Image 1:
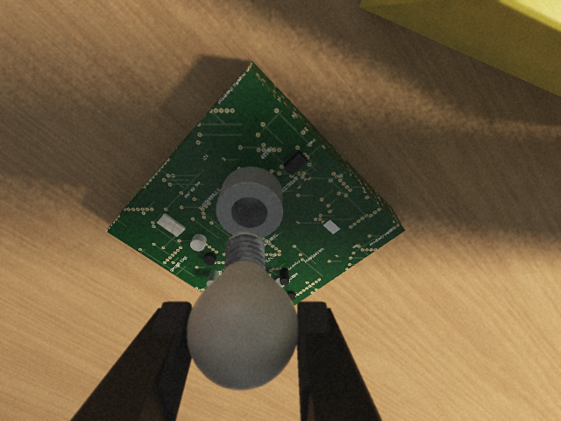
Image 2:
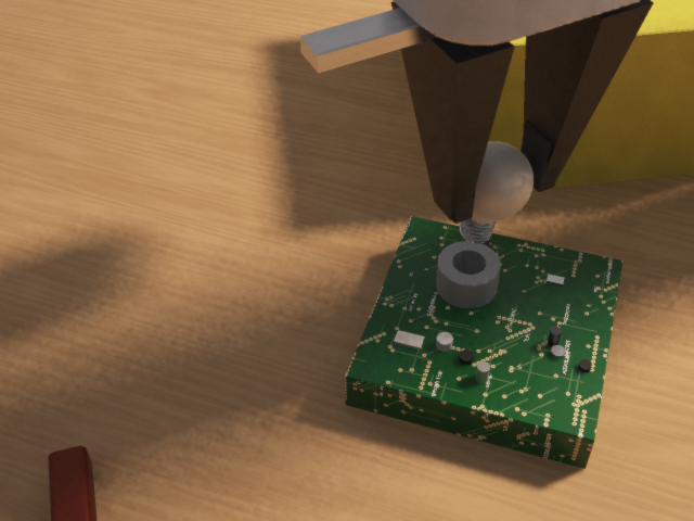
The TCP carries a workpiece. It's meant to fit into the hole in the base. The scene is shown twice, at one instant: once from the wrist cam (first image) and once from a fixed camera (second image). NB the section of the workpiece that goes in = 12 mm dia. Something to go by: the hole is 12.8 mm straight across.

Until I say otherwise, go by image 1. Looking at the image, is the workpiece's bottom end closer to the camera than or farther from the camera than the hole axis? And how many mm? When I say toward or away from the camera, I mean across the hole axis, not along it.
Farther, 0.9 mm
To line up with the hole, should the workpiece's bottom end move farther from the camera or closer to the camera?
Closer
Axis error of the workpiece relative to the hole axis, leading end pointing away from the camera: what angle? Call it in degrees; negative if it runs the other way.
-9
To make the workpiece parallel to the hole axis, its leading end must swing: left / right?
Right
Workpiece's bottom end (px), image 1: (245, 244)
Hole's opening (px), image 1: (249, 212)
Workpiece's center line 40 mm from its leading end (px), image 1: (242, 382)
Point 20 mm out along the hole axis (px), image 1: (243, 248)
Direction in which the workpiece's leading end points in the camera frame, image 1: [-0.07, -0.66, 0.75]
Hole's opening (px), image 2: (469, 262)
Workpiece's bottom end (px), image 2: (474, 232)
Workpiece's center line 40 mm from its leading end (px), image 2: (503, 155)
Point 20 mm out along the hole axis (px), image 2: (473, 223)
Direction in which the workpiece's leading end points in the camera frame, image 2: [-0.12, 0.60, 0.79]
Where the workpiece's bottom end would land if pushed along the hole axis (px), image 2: (471, 263)
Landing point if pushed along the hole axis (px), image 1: (249, 215)
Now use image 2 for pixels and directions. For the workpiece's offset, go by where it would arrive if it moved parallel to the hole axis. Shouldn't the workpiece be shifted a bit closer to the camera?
No
